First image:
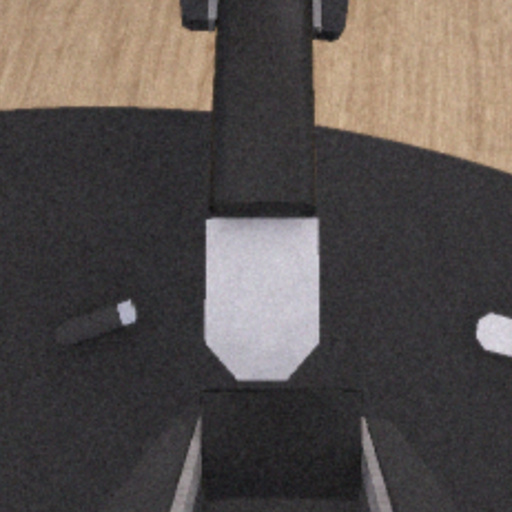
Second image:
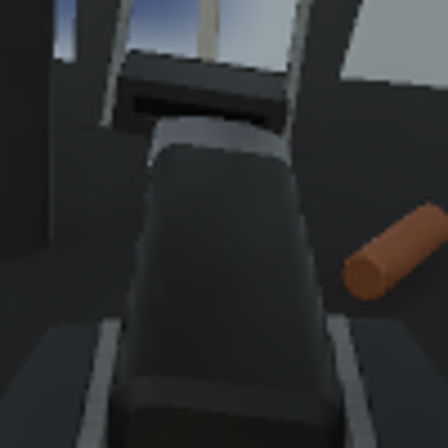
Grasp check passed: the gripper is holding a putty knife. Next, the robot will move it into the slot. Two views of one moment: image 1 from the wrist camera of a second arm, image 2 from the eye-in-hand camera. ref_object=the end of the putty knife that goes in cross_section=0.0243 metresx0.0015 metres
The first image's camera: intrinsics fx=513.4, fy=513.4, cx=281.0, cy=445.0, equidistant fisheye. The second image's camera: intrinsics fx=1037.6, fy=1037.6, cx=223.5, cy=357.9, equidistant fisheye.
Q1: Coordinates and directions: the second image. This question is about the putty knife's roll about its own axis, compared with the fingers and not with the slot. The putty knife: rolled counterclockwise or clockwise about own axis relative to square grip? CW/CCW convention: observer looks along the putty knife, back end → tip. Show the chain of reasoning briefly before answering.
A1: Across its tip, its midline runs from (193, 117) to (247, 124)
Square in the fingers, that would run from (193, 121) to (247, 120)
So it's rolled about 9° clockwise
Answer: clockwise
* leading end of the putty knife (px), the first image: (262, 379)
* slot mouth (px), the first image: (281, 390)
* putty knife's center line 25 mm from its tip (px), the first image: (262, 265)
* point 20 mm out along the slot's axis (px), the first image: (281, 298)
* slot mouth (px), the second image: (199, 116)
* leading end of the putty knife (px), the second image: (220, 121)
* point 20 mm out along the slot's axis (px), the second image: (197, 145)
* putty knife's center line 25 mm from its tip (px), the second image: (221, 160)
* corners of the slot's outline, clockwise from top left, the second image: (135, 98), (265, 119), (263, 133), (132, 113)
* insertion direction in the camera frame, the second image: [-0.01, -0.48, 0.88]
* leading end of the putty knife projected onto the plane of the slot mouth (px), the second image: (220, 118)
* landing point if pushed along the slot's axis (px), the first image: (262, 390)
